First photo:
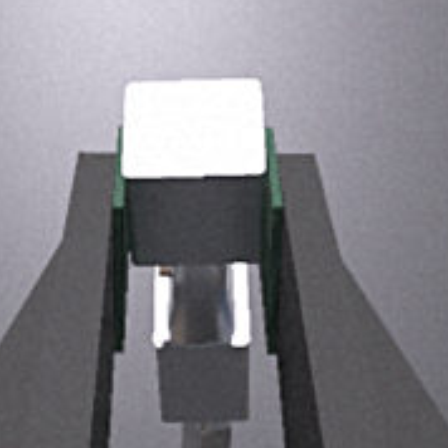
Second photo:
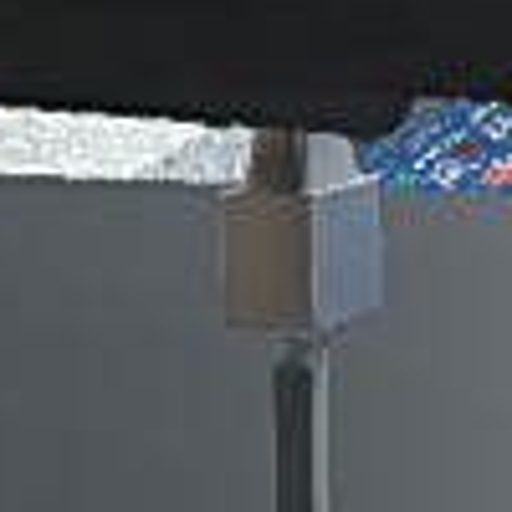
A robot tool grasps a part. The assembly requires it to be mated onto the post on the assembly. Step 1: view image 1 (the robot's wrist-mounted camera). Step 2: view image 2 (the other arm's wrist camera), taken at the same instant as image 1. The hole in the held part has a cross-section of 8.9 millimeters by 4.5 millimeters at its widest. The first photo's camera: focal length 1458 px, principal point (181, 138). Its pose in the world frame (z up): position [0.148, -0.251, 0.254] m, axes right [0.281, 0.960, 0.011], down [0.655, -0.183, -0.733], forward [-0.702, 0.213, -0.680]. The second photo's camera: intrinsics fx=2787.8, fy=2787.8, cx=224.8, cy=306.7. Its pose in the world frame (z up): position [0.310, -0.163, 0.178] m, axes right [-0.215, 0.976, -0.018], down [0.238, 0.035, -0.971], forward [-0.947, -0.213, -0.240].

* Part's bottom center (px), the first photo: (204, 376)
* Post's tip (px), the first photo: (207, 399)
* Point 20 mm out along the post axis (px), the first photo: (211, 293)
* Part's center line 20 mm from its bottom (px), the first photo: (199, 259)
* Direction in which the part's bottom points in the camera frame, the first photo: [0.04, 0.77, 0.63]
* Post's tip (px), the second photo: (301, 347)
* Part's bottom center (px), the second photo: (304, 318)
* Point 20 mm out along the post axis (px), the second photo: (298, 152)
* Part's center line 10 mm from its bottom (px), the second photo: (302, 220)
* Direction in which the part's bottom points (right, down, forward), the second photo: [0.03, 0.99, 0.16]
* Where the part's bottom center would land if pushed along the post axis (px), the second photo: (305, 343)
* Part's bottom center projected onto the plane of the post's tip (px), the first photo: (204, 389)
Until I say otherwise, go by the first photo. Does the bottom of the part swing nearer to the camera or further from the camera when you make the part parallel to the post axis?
Further
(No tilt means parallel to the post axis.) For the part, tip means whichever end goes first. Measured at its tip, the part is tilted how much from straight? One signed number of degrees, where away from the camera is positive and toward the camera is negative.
-4°
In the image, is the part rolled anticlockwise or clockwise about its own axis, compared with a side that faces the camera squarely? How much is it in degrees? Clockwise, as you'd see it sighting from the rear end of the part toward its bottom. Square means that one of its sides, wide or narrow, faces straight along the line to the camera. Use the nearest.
Clockwise, 1°
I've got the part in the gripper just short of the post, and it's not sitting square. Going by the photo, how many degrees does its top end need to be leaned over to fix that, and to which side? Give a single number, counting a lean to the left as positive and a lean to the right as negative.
-3°
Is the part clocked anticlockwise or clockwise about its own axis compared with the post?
Clockwise
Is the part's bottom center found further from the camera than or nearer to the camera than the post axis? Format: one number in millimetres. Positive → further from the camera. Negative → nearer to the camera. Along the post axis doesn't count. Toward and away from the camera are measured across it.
1.5
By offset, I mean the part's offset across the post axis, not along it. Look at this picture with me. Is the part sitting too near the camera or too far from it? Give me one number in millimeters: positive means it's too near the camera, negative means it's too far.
-1.5 mm
